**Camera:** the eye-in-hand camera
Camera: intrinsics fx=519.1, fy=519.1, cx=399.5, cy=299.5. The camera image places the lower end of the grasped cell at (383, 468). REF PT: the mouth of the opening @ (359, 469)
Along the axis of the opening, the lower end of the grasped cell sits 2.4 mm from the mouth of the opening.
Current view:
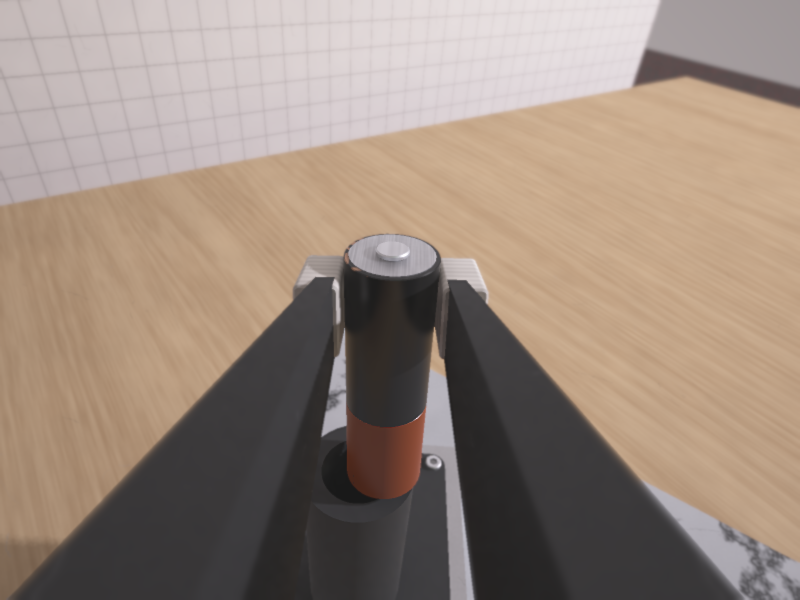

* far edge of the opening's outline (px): (361, 438)
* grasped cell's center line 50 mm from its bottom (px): (389, 328)
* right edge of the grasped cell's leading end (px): (419, 469)
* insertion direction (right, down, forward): [-0.07, 0.79, 0.61]
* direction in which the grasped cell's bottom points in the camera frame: [-0.04, 0.84, 0.55]
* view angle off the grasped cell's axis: 39 degrees
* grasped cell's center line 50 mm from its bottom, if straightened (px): (394, 339)
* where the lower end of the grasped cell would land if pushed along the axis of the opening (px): (383, 473)
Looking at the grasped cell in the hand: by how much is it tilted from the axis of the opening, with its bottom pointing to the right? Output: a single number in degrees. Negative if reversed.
2
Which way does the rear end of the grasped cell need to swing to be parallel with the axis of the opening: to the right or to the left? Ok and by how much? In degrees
right, 2 degrees
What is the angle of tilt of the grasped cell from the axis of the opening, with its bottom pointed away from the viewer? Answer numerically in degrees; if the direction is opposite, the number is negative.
-4
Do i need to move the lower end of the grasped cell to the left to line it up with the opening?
yes
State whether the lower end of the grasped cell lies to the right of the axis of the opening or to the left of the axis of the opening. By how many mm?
right, 7 mm
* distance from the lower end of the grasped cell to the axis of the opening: 7 mm
